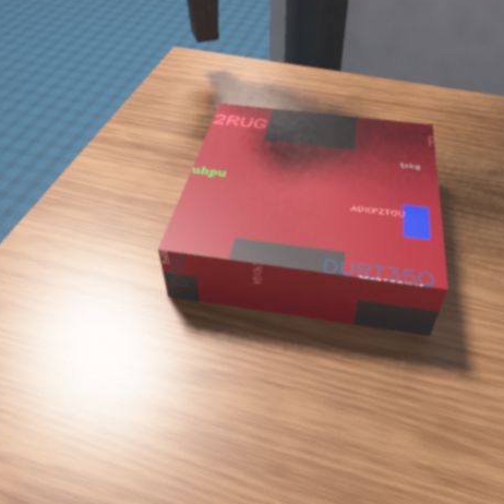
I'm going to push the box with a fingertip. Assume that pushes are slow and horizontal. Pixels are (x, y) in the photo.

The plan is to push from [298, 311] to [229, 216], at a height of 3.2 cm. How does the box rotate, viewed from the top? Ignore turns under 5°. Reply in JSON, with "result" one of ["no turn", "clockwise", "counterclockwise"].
{"result": "clockwise"}
